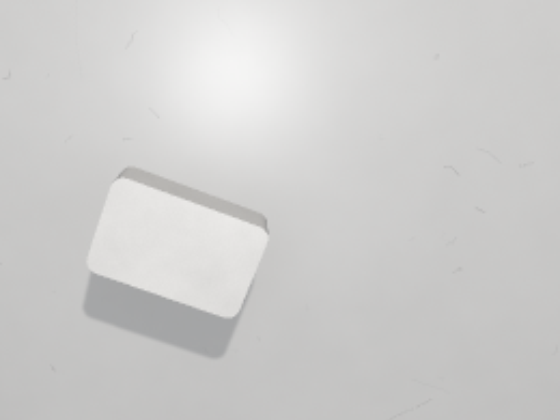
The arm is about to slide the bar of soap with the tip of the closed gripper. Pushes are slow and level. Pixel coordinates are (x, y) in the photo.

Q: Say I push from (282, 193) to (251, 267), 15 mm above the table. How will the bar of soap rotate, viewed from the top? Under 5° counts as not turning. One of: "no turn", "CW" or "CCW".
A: CW
